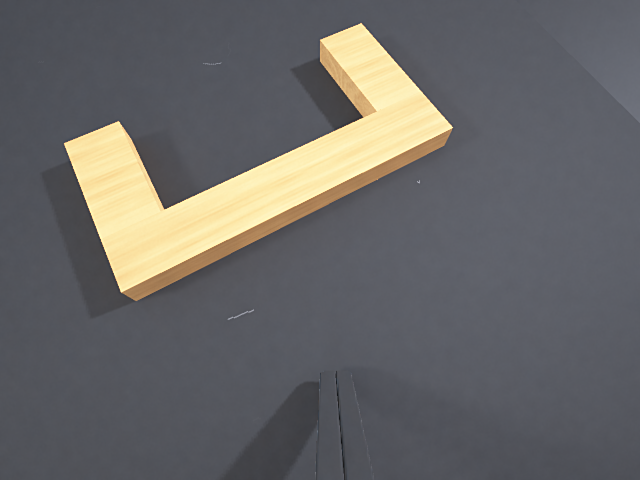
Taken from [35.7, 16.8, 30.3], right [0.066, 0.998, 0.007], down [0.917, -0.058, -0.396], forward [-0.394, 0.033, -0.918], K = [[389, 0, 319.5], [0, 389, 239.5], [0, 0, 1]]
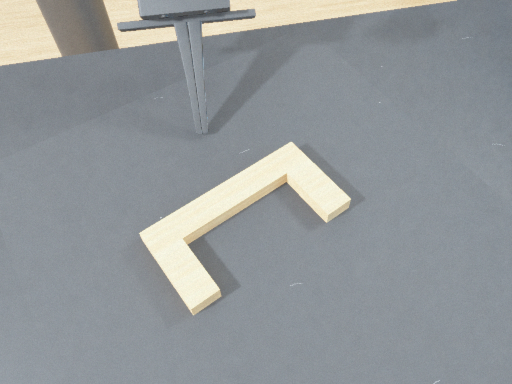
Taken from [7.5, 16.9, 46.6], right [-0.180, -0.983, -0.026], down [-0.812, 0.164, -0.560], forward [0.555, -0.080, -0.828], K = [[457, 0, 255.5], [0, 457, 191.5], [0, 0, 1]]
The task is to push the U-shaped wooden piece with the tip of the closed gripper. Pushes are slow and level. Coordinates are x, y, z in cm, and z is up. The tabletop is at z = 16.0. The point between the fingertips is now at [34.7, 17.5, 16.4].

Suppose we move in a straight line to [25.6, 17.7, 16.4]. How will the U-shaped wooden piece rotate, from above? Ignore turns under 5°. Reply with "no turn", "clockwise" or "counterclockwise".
counterclockwise

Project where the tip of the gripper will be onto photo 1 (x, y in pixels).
[323, 153]

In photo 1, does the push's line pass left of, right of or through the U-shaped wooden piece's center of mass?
Right of it
